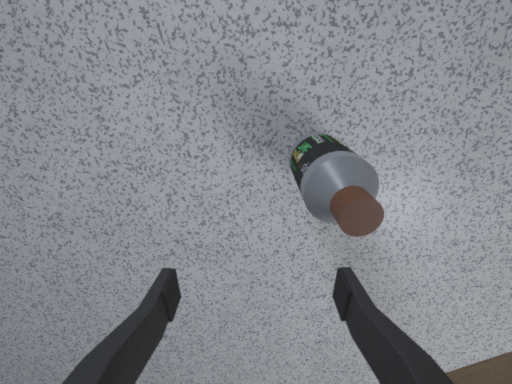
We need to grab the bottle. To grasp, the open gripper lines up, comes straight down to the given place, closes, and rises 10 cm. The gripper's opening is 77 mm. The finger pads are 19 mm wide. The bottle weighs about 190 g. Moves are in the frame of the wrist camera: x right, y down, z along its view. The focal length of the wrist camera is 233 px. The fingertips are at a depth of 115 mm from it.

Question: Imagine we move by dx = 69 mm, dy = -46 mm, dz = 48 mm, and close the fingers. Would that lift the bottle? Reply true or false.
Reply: true
